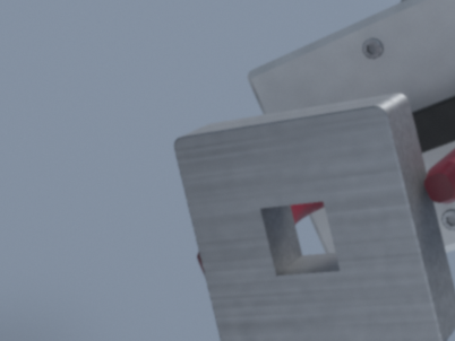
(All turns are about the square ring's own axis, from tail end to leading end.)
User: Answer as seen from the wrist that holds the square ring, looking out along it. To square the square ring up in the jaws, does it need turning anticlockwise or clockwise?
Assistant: Clockwise
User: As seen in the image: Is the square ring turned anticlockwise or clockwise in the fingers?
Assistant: Clockwise
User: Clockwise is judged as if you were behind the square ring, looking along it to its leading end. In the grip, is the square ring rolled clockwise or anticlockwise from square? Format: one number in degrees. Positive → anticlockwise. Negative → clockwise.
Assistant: 12.0
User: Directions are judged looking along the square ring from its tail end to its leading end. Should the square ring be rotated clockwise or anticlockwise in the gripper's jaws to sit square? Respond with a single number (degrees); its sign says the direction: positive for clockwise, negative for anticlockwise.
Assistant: 12.0
